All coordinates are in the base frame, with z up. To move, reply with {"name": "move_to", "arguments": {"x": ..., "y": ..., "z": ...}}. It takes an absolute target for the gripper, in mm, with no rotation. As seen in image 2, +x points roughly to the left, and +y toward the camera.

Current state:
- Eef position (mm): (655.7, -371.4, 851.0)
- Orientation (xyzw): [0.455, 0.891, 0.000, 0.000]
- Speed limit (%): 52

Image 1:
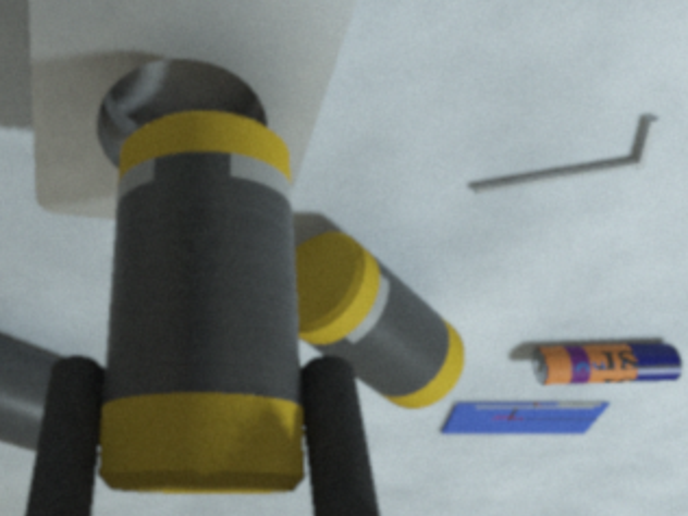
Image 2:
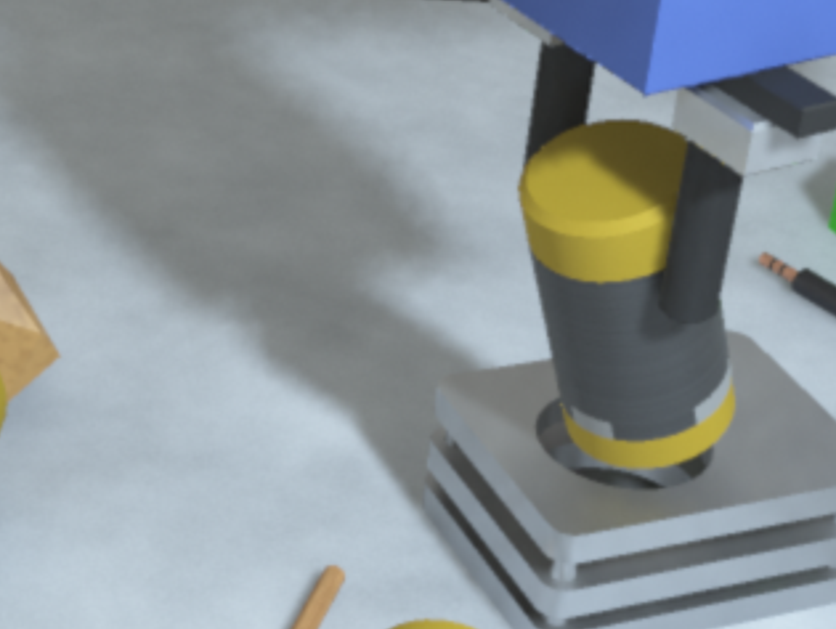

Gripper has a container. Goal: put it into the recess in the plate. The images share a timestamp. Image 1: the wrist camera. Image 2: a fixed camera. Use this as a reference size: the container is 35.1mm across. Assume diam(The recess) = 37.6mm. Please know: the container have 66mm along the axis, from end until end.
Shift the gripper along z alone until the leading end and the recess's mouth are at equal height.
{"name": "move_to", "arguments": {"x": 655.7, "y": -371.4, "z": 842.5}}
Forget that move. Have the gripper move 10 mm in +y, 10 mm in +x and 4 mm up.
{"name": "move_to", "arguments": {"x": 665.7, "y": -361.4, "z": 855.0}}
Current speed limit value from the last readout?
52%
